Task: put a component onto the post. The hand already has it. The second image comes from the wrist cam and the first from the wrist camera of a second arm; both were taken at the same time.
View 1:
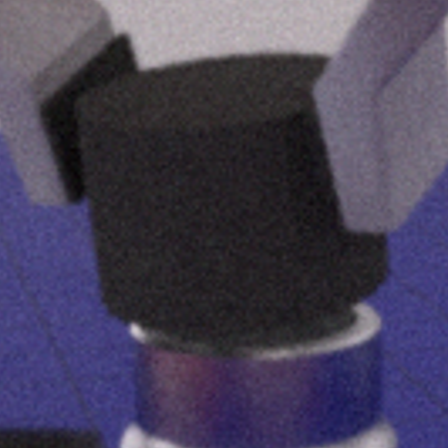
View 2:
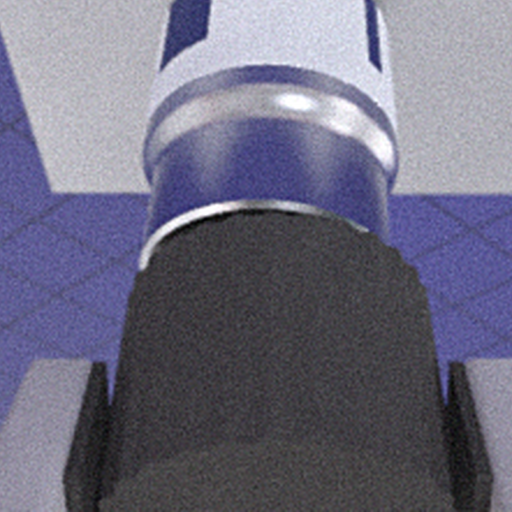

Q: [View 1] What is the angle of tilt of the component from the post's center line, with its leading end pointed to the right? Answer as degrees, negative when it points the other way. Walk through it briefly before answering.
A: Leading end at (245, 281)
20 mm back along its center line: (229, 141)
If it were straight, that would be at (242, 137)
The difference has a component of 12.7 px to the left
At about 7.47 px/mm, that's 12.7 / 7.47 = 1.7 mm
Its tail end leans asin(1.7 / 20) = 5° that way, so its leading end points to the right
Answer: 5

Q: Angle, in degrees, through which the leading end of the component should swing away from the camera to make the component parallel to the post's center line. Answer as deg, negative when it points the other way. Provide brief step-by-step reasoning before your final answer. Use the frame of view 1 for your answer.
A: If it were straight, the component would be seen about 76° from end-on
It's seen about 70° from end-on
Its tail end leans 76 - 70 = 6° nearer to the camera, so its leading end points further from the camera
Answer: -6
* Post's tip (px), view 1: (256, 318)
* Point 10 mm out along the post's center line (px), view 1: (254, 246)
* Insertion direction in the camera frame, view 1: [0.01, 0.95, 0.31]
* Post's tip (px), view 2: (265, 278)
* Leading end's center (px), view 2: (278, 313)
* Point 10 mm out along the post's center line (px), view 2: (263, 350)
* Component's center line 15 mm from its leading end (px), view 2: (278, 425)
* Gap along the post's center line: 4.8 mm
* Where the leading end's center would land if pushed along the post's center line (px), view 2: (278, 280)
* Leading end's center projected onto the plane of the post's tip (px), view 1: (246, 316)
